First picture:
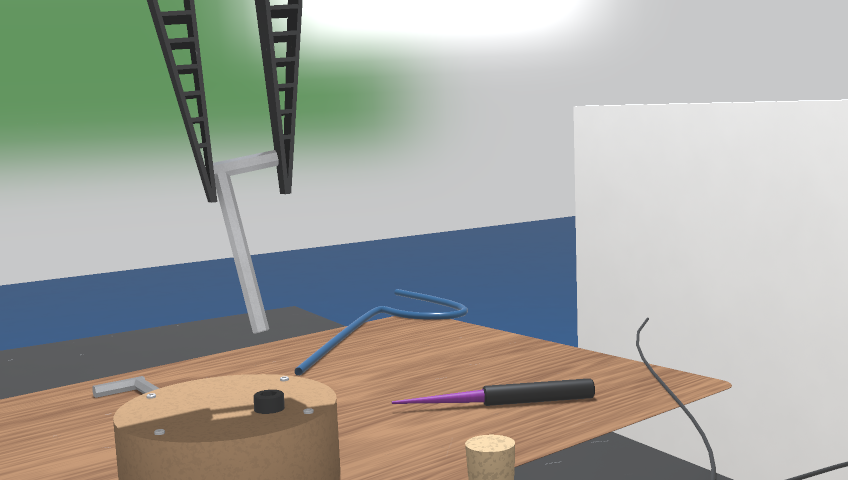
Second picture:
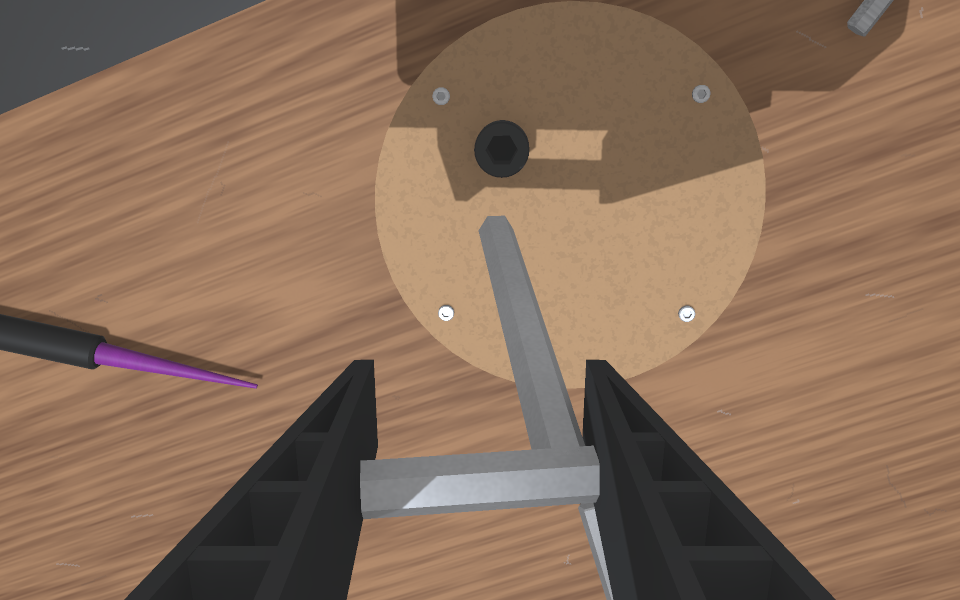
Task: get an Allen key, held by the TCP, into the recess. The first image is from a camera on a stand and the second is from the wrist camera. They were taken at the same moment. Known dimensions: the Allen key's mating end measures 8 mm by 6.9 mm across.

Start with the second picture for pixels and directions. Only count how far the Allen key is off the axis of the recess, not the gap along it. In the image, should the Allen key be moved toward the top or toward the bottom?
Top
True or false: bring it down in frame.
False
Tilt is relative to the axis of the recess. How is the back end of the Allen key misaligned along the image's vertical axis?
Tilted down
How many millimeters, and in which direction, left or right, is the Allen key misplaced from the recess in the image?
1 mm, left
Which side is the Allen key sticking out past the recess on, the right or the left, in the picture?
left
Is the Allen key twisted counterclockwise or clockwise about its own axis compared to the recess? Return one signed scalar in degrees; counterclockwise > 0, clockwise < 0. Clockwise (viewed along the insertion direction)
-1
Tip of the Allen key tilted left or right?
Left
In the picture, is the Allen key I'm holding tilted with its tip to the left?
Yes
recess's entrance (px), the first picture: (268, 393)
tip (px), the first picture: (261, 331)
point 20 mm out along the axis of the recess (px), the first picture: (265, 352)
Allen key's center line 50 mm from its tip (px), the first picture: (235, 231)
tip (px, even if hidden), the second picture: (495, 228)
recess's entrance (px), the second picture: (501, 150)
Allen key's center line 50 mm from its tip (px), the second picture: (531, 352)
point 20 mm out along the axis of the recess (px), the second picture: (500, 157)
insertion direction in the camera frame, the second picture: [0.05, -0.27, 0.96]
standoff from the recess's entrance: 26 mm
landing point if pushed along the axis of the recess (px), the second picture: (498, 210)
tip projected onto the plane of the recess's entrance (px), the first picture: (264, 384)
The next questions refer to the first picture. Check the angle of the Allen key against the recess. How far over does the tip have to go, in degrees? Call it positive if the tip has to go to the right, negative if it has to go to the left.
-11°
